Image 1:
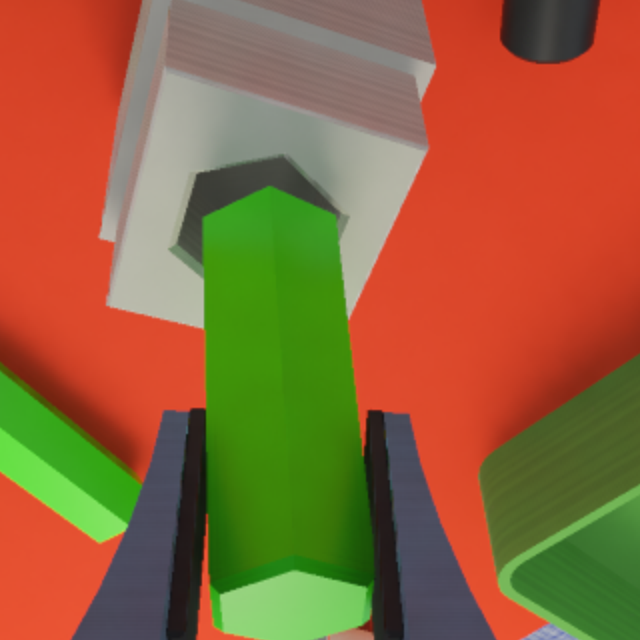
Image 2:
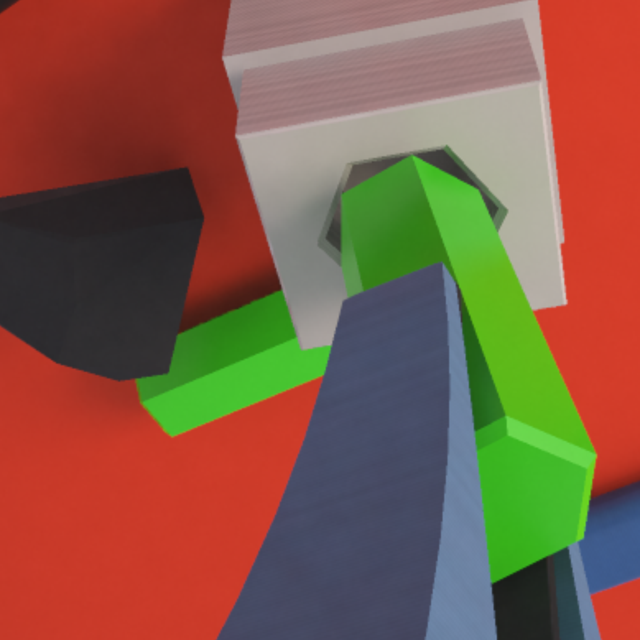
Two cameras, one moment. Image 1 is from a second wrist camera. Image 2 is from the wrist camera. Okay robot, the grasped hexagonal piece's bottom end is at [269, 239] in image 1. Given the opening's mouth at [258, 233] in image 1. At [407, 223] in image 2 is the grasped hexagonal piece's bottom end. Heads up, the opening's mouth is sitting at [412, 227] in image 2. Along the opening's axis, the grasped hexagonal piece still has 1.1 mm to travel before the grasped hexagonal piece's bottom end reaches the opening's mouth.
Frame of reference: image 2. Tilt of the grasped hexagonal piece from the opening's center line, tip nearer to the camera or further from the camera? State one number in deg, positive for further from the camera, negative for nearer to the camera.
+5
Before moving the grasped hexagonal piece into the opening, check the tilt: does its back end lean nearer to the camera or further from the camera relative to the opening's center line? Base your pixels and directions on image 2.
nearer
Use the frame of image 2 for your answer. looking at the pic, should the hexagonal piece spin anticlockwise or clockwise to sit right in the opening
clockwise
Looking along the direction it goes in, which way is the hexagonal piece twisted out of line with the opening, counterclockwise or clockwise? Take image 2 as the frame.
It's twisted 18° counterclockwise out of line.
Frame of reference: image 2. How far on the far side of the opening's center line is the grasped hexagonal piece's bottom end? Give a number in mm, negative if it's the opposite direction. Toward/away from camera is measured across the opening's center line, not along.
-1.3
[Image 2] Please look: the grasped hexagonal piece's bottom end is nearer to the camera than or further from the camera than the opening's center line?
nearer
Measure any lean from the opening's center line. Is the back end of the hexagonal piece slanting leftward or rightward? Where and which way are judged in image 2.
It slants rightward.
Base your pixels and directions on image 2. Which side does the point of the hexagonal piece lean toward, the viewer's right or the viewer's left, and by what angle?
The viewer's left, 6°
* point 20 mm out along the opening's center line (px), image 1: [259, 344]
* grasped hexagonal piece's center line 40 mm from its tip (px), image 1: [287, 524]
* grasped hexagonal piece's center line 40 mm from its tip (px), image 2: [476, 439]
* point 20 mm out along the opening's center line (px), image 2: [422, 334]
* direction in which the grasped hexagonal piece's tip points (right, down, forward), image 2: [-0.16, -0.57, 0.81]
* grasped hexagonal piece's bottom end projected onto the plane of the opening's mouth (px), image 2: [407, 218]
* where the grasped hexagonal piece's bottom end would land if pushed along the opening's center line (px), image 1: [269, 233]
